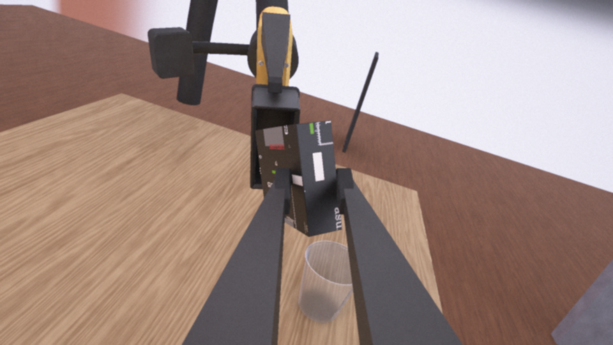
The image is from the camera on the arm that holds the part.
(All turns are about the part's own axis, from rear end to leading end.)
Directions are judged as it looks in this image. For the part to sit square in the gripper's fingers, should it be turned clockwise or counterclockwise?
clockwise
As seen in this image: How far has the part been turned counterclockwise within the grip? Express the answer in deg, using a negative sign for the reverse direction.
7
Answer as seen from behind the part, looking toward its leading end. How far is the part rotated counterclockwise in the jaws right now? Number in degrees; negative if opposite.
7
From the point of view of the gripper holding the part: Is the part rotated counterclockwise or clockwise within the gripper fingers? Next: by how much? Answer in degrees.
7 deg counterclockwise
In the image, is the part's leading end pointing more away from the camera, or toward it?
away
